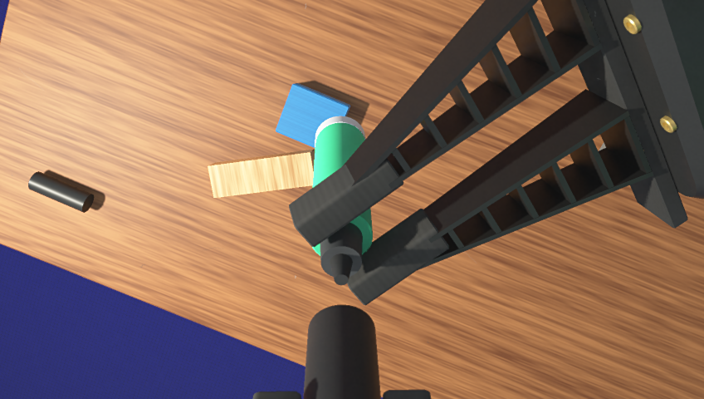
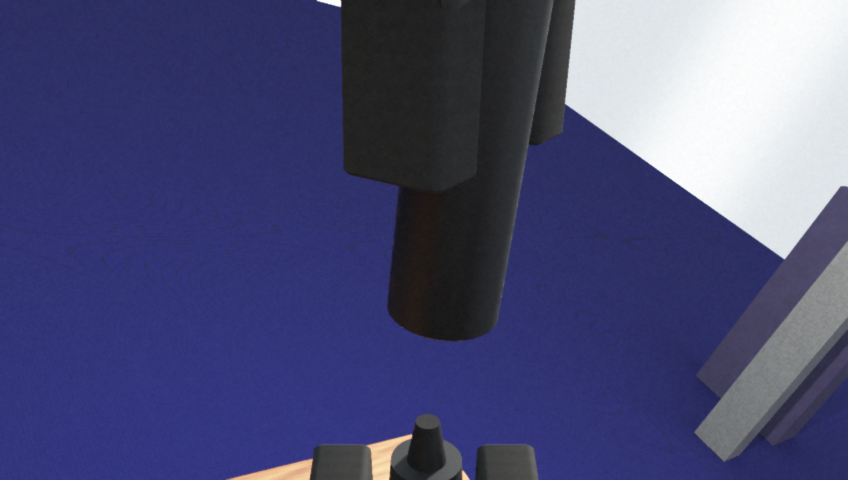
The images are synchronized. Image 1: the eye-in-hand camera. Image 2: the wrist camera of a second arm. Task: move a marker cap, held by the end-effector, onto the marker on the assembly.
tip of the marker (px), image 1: (341, 280)
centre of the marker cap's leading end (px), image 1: (341, 330)
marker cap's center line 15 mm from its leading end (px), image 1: (342, 373)
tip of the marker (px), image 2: (427, 421)
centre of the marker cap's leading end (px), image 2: (442, 311)
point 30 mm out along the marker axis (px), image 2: (433, 257)
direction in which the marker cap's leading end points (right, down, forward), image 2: [-0.10, 0.90, 0.42]
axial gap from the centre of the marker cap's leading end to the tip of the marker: 21.5 mm
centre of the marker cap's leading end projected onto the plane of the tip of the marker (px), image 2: (437, 425)
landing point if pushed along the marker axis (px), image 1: (341, 274)

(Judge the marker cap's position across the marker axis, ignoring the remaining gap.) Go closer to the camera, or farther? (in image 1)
Farther.

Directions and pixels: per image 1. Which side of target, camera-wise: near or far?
Near.

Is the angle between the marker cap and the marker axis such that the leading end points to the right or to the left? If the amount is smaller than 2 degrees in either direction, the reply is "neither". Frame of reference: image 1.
neither

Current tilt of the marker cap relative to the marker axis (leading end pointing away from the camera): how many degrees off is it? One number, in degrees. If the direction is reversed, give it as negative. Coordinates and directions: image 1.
5.3

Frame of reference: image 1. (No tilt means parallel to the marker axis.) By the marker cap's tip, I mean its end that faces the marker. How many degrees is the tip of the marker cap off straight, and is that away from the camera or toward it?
5.3°, away from the camera
